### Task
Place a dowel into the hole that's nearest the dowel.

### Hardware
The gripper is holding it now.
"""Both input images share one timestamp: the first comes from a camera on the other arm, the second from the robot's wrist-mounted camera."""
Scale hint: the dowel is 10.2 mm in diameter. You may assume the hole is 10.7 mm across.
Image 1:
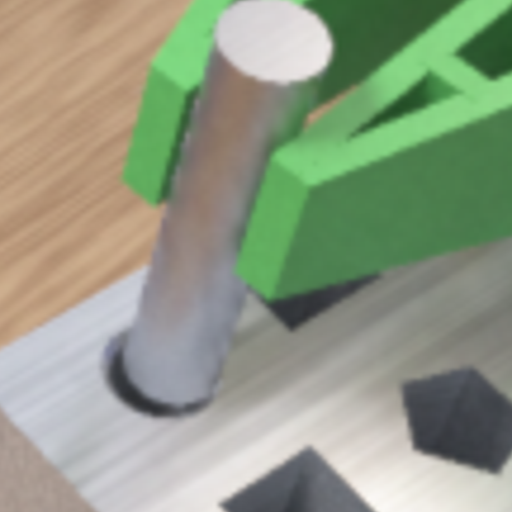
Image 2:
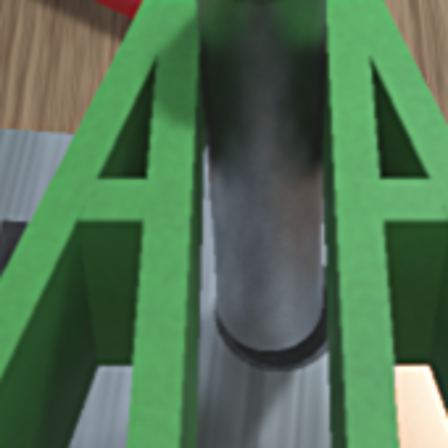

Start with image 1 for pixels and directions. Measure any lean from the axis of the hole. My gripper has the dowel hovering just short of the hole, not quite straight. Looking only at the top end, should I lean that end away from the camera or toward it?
Away from the camera.
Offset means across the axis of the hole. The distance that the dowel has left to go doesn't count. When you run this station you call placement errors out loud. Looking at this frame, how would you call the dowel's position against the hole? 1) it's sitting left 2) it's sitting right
2
